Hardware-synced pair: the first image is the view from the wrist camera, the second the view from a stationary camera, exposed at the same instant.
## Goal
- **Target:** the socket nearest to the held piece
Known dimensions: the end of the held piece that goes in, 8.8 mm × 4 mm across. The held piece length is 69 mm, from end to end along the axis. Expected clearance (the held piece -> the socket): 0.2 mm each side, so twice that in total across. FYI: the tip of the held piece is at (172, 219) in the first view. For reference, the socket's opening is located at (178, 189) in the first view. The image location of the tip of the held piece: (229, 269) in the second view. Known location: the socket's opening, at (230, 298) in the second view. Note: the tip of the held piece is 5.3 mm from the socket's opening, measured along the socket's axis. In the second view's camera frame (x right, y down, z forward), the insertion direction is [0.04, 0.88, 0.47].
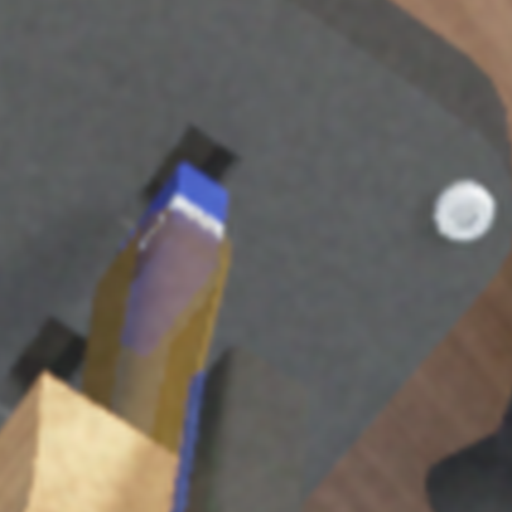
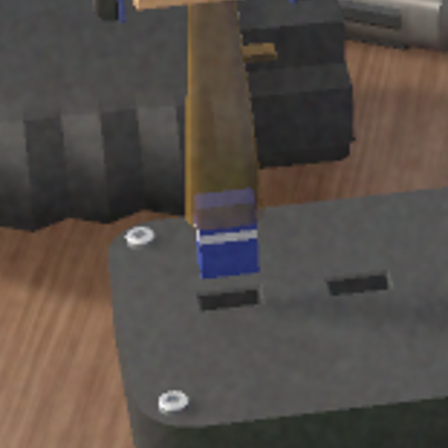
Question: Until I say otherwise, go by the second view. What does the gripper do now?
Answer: It's lined up and straight, so push it straight in.
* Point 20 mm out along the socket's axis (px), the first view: (155, 311)
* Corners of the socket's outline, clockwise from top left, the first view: (188, 128), (235, 160), (169, 248), (122, 218)
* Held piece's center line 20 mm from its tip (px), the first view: (148, 346)
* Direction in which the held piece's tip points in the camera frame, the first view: [0.02, -0.53, 0.85]
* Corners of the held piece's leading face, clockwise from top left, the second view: (200, 265), (254, 259), (258, 272), (203, 279)
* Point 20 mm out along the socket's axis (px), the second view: (224, 187)
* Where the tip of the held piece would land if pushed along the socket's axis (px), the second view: (230, 298)
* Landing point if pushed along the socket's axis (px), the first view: (178, 189)
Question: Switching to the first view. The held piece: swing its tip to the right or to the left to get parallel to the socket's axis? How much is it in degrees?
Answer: 0°
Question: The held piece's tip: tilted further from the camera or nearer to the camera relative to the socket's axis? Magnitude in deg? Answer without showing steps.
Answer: 0°
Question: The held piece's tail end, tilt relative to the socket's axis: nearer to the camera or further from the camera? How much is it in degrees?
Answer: 0°
